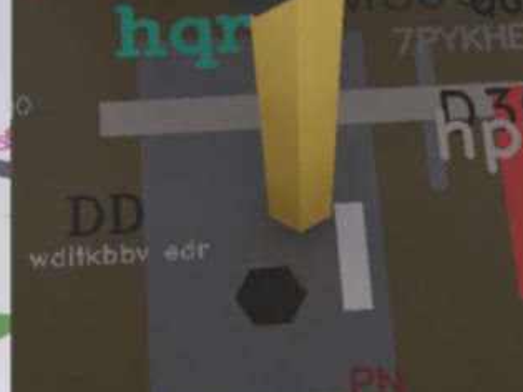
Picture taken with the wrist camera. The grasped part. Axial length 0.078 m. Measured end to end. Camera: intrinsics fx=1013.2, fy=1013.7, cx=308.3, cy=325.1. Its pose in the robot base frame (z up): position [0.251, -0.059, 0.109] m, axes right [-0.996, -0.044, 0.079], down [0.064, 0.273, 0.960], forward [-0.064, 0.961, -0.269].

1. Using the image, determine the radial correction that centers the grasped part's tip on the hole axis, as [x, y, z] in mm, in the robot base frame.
[5.3, 0.0, 13.6]

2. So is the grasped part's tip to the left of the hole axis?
no

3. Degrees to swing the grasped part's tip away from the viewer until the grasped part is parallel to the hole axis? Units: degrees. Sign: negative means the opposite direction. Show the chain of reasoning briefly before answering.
If it were straight, the grasped part would be seen about 23° from end-on
It's seen about 23° from end-on
Its back end leans 23 - 23 = 0°
Answer: 0

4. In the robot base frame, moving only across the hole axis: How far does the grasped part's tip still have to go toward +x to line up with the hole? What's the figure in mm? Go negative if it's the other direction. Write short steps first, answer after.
Move to the right ≈ -3.5 mm, along [-0.99, 0.00, 0.13]
Move away from the viewer ≈ -14.1 mm, along [-0.13, 0.00, -0.99]
x: -3.5 × -0.99 + -14.1 × -0.13 = 5.3 mm
Answer: +5.3

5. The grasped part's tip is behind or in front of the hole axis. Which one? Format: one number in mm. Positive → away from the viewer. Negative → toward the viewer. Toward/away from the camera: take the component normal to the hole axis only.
+14.1

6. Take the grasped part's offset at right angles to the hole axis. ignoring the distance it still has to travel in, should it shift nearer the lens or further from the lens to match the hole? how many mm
nearer the lens, 14.1 mm

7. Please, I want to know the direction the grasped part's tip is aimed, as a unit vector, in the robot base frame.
[-0.04, 1.00, 0.00]

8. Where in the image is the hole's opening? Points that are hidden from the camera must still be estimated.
(270, 293)

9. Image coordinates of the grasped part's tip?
(300, 200)

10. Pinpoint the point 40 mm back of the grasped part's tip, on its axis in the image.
(297, 58)

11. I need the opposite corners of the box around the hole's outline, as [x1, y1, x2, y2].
[235, 262, 305, 325]

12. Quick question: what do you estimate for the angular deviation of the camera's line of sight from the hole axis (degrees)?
18 degrees

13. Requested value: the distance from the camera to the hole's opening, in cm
14.7 cm

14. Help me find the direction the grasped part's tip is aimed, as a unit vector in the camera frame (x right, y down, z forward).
[0.00, 0.27, 0.96]

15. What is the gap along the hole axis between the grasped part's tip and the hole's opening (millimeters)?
1.6 mm

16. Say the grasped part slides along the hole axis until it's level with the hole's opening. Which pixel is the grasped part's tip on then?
(299, 205)
